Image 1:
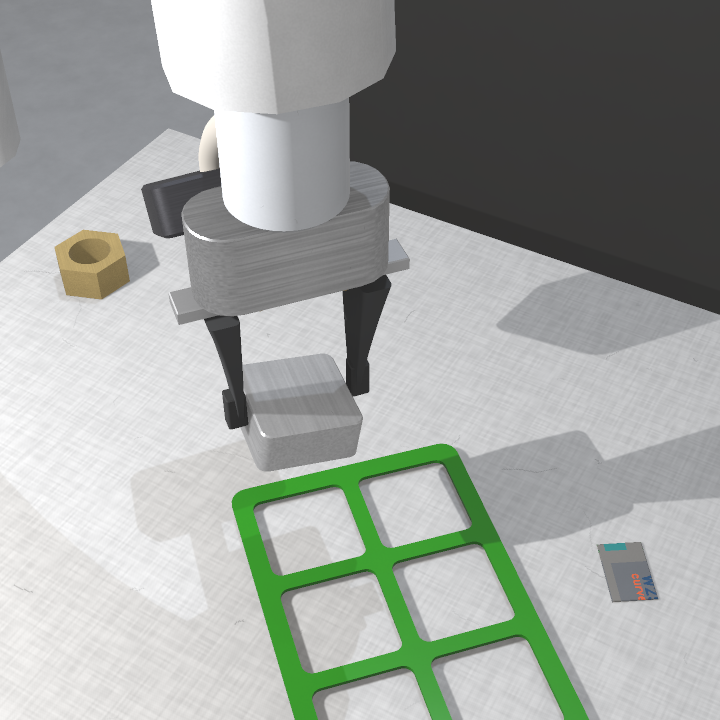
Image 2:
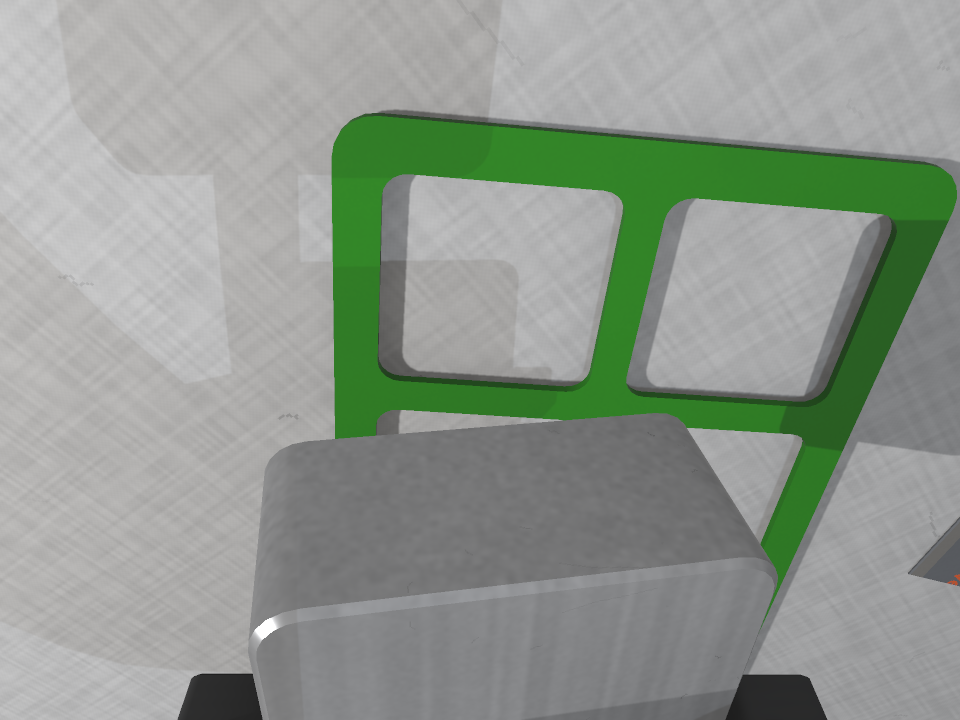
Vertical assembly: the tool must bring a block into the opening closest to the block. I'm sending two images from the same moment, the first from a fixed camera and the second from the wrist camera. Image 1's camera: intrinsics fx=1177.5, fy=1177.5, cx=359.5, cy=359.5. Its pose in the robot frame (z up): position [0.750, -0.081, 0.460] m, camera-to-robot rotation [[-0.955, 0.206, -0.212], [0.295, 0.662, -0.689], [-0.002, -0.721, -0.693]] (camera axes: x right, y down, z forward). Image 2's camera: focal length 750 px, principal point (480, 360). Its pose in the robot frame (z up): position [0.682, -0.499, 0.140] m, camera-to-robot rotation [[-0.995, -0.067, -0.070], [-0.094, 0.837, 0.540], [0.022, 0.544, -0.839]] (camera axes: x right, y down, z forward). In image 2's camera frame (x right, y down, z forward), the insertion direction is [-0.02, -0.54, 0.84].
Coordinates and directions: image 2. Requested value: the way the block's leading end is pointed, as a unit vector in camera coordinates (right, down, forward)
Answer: [-0.17, -0.55, 0.82]

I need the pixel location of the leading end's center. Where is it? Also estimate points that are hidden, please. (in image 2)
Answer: (478, 571)

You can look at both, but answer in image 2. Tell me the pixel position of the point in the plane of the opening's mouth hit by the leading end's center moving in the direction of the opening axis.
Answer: (471, 290)

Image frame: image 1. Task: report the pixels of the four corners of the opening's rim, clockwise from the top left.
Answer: (251, 503), (340, 482), (368, 553), (274, 577)

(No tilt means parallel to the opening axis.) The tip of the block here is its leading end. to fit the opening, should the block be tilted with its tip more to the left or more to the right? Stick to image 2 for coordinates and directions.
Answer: right

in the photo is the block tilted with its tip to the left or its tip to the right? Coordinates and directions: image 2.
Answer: left

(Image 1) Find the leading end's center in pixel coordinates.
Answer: (293, 428)

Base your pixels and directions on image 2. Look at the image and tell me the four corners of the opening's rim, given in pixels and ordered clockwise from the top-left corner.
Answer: (382, 172), (629, 192), (587, 393), (377, 379)

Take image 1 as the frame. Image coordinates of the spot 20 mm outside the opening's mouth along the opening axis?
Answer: (307, 502)

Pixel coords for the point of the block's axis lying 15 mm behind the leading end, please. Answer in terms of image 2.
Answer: (502, 683)

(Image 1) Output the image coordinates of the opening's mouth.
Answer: (308, 528)

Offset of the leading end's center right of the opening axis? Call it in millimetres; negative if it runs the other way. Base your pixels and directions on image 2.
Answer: -4.7

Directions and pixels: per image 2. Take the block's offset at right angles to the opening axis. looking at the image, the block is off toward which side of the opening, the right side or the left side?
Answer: the left side

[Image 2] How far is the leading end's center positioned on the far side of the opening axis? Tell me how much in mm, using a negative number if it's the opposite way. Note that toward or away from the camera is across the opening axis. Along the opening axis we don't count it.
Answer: -0.8

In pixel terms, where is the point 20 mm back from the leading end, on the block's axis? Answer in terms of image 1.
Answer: (298, 395)

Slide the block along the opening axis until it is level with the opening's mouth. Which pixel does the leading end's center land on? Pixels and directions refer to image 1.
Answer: (299, 530)

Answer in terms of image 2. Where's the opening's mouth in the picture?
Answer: (494, 292)

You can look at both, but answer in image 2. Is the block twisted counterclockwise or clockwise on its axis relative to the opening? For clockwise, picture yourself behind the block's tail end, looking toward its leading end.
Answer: Counterclockwise

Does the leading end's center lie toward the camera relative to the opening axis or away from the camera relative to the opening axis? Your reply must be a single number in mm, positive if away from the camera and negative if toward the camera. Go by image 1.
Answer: -0.9

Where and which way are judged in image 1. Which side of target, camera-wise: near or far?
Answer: Near.
